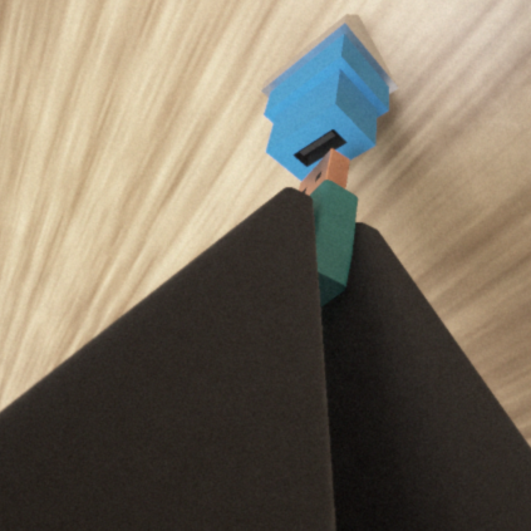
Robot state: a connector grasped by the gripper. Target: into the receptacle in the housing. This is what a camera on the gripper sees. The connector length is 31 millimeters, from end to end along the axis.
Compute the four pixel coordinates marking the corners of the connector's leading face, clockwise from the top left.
(332, 147), (350, 159), (317, 193), (299, 183)
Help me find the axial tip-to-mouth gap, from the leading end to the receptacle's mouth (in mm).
8.9
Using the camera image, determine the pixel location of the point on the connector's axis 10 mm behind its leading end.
(317, 206)
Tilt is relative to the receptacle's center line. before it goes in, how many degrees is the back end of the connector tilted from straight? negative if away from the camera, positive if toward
+3°
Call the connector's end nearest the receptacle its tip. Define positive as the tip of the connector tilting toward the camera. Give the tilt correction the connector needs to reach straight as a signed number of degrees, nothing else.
3
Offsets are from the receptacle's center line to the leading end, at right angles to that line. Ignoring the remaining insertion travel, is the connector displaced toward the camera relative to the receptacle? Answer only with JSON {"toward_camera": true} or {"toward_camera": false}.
{"toward_camera": true}
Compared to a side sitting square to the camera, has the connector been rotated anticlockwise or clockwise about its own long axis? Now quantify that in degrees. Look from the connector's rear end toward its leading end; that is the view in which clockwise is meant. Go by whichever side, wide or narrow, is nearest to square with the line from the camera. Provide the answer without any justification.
25° clockwise
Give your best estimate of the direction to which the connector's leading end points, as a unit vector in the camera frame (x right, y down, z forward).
[0.10, -0.72, 0.68]
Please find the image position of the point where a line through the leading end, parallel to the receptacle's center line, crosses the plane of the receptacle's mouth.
(328, 143)
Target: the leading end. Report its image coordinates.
(324, 171)
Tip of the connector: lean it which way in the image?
Left
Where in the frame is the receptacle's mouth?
(319, 148)
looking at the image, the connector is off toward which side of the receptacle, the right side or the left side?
the right side
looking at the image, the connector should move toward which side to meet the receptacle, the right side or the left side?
the left side
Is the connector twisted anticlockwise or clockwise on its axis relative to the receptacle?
anticlockwise
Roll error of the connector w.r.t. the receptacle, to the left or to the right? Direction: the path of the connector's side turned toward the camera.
left
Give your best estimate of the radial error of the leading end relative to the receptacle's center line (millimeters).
2.7
